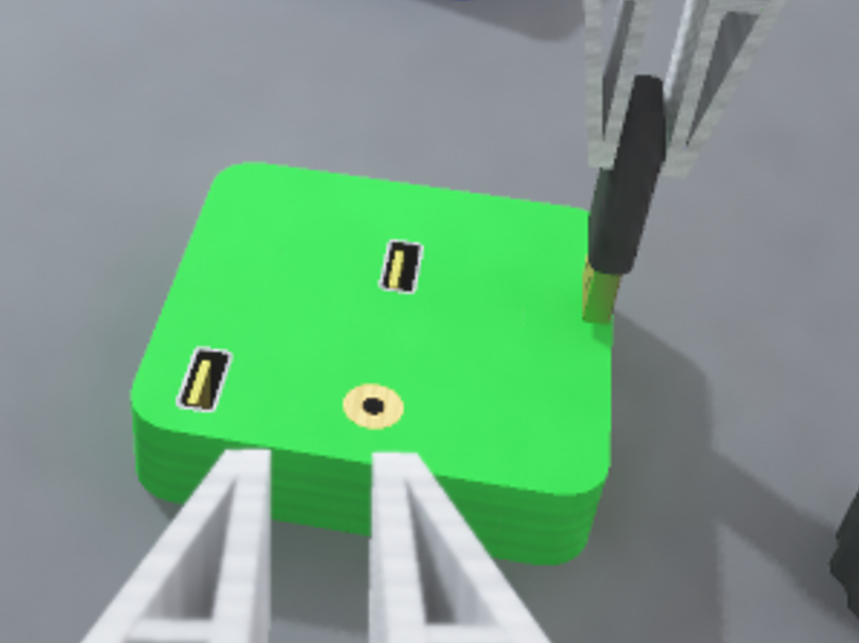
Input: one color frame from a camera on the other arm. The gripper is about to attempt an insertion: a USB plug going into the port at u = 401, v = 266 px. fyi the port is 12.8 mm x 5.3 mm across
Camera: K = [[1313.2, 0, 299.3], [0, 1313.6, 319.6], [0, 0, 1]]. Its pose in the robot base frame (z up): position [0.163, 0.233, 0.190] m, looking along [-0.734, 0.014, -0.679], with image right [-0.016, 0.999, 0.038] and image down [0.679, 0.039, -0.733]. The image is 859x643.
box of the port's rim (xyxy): [381, 241, 420, 292]
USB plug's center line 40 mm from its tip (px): (646, 99)
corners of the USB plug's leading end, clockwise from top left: (581, 276), (608, 279), (609, 326), (581, 322)
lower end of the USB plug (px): (595, 300)

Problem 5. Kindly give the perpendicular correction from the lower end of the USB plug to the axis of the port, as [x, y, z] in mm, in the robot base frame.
[-8.9, -32.2, 0.0]

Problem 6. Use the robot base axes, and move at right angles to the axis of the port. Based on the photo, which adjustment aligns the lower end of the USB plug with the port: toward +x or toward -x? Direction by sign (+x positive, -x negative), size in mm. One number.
-9

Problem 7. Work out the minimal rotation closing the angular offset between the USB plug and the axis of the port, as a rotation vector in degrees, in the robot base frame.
[0, 0, 0]
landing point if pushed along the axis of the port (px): (593, 307)
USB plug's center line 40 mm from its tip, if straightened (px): (646, 99)
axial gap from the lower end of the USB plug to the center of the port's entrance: 2 mm

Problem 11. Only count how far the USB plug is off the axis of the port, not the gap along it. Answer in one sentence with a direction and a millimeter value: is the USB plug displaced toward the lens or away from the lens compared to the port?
It is displaced 2 mm toward the lens.

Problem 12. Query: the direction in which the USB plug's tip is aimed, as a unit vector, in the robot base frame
[0.00, 0.00, -1.00]
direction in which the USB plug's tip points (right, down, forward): [-0.04, 0.73, 0.68]
